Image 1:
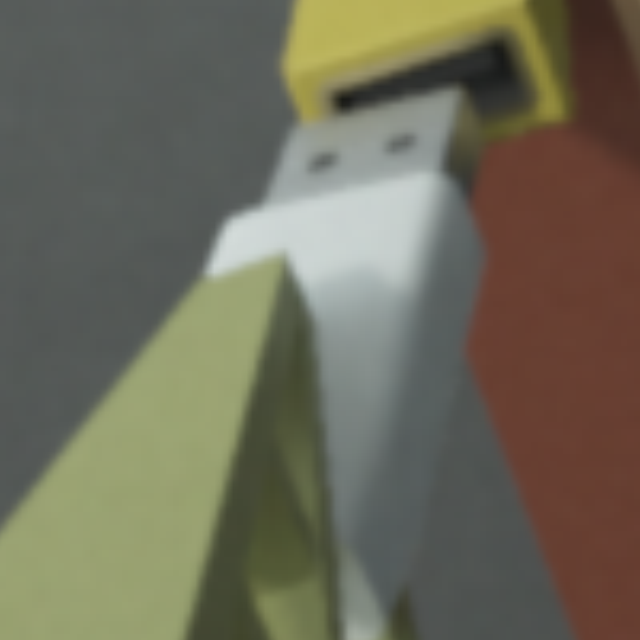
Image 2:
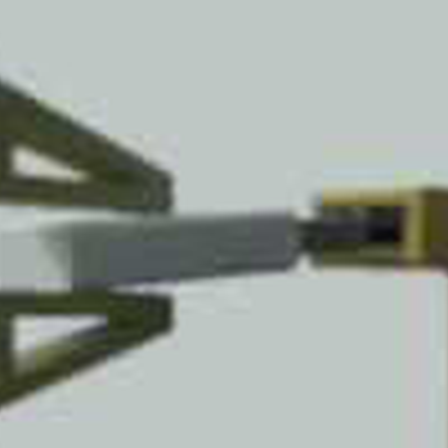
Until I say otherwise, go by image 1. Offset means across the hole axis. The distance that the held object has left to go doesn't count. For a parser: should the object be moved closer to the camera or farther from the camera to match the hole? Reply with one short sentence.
It should be moved closer to the camera.
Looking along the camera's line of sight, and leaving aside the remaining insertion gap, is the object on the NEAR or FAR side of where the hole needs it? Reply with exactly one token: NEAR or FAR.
FAR
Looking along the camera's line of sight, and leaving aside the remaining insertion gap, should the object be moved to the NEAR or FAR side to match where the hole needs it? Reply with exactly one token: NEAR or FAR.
NEAR
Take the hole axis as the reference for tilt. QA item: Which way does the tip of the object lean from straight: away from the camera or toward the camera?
The tip leans 9° toward the camera.
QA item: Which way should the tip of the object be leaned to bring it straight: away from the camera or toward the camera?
The tip should be leaned 9° away from the camera.
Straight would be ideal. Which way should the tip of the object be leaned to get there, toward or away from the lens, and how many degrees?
Away from the lens, 9°
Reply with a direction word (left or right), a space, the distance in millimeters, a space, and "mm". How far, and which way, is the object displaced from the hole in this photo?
left 2 mm
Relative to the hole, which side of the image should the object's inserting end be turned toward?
Left
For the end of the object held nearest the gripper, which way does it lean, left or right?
left
